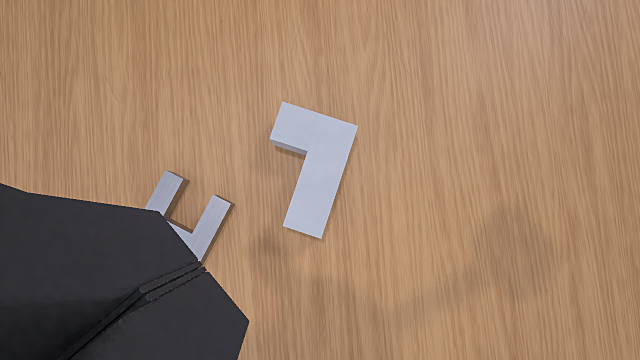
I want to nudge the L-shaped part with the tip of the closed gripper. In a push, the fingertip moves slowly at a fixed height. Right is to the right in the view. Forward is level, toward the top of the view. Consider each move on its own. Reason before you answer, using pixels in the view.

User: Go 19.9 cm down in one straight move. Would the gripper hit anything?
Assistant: Path of the gripper's tip: (159, 302) to (290, 226)
Height above the table: 20.2 cm to 0.3 cm
After 17.8 cm, a finger hits the L-shaped part at (287, 227).
Answer: Yes.

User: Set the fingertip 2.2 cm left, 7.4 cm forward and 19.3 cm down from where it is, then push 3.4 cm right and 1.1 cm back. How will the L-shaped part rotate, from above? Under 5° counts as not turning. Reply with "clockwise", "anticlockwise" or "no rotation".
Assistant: Center of mass: (314, 165)
Path: (255, 111) to (308, 129)
Looking along the push, its line passes 2.1 cm left of the center of mass.
Pushing on the left turns it clockwise.
Answer: clockwise
